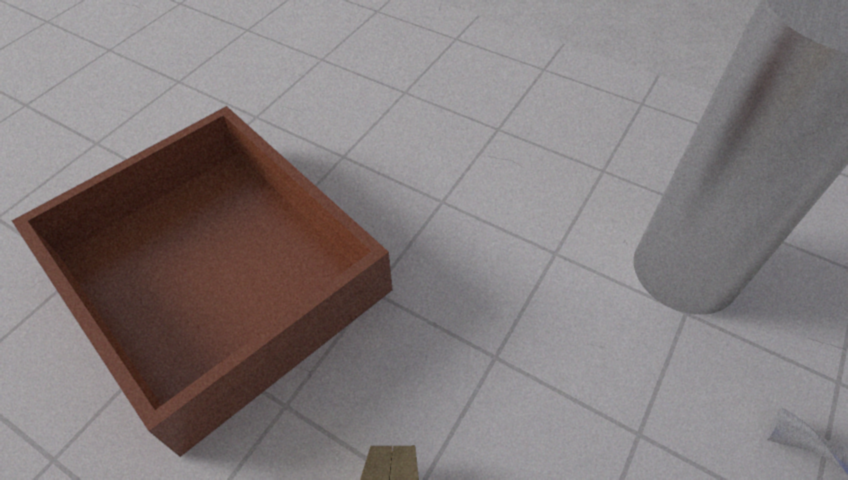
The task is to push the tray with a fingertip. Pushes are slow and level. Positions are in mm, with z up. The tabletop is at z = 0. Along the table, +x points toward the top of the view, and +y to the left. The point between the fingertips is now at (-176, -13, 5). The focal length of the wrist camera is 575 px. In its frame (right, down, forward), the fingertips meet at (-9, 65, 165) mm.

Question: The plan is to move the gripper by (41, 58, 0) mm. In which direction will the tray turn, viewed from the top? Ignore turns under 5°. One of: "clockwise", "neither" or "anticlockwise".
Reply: clockwise

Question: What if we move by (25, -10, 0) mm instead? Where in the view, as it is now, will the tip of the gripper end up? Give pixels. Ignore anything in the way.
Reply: (426, 380)

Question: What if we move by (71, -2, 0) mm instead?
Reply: (403, 260)

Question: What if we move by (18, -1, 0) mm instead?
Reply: (396, 402)
